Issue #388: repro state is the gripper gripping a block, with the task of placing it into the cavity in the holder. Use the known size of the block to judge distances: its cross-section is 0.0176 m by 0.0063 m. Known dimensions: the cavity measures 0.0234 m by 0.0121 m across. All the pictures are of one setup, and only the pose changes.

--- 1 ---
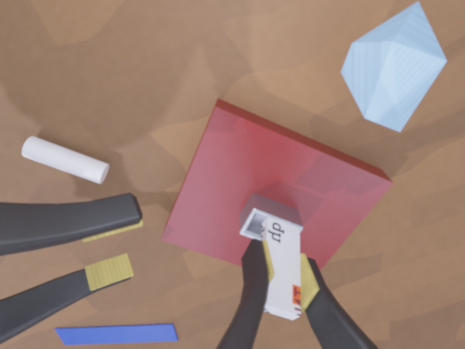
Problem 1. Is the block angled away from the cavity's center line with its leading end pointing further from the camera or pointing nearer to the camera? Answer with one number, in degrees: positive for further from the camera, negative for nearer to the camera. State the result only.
-14
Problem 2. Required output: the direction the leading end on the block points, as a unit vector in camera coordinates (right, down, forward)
[0.14, -0.71, 0.69]

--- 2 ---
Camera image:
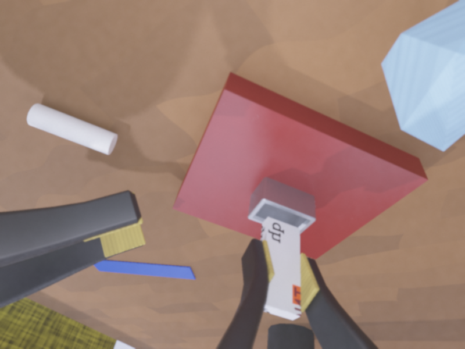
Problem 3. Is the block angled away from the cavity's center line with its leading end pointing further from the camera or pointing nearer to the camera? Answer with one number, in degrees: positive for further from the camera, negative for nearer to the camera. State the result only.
0
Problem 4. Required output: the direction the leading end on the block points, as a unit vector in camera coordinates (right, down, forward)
[0.14, -0.71, 0.69]

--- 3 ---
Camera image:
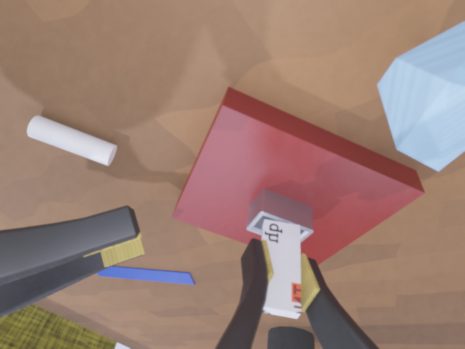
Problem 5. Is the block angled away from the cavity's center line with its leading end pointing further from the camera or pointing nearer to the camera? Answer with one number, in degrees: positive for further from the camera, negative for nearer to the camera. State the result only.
0
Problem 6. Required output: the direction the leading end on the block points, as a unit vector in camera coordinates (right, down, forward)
[0.14, -0.71, 0.69]

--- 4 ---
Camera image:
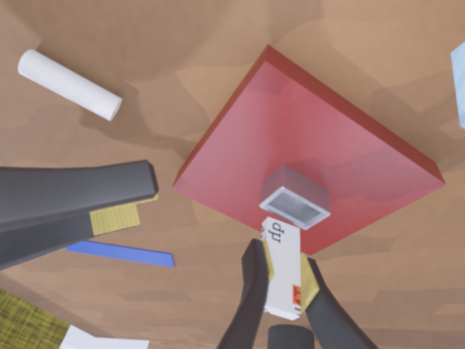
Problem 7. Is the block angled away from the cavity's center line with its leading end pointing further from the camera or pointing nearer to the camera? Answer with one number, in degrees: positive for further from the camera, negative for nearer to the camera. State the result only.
0
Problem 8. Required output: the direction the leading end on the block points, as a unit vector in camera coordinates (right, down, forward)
[0.14, -0.71, 0.69]

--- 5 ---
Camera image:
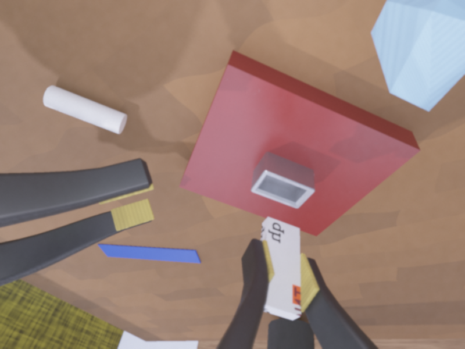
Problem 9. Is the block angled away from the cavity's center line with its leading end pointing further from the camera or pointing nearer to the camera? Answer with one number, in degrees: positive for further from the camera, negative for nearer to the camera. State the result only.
0
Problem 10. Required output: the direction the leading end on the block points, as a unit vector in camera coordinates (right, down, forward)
[0.14, -0.71, 0.69]

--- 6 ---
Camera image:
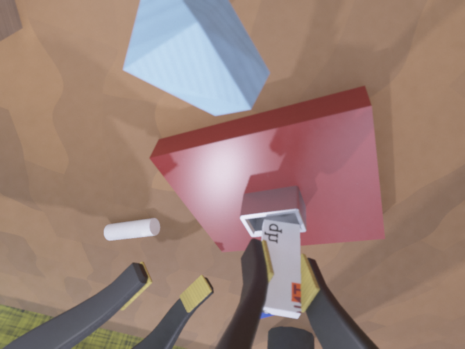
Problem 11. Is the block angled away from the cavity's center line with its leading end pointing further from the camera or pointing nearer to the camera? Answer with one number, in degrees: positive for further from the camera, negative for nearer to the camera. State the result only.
0
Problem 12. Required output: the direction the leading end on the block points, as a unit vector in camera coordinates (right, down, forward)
[0.14, -0.71, 0.69]

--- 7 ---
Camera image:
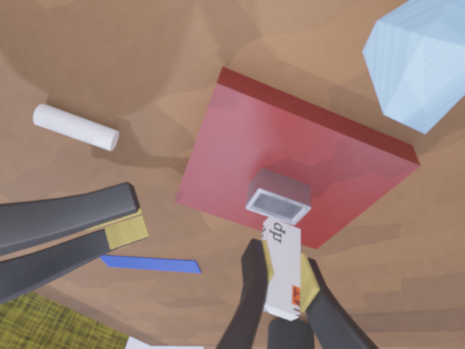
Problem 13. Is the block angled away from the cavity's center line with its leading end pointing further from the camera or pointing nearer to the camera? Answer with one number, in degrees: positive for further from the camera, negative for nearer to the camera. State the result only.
1
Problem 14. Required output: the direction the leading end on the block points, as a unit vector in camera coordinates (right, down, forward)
[0.17, -0.71, 0.69]

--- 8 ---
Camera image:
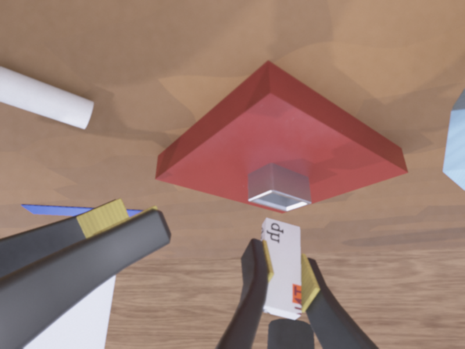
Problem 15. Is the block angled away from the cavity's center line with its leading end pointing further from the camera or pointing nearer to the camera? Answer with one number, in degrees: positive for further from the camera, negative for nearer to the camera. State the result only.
20
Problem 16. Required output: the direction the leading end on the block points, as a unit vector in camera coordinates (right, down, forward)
[0.14, -0.71, 0.69]
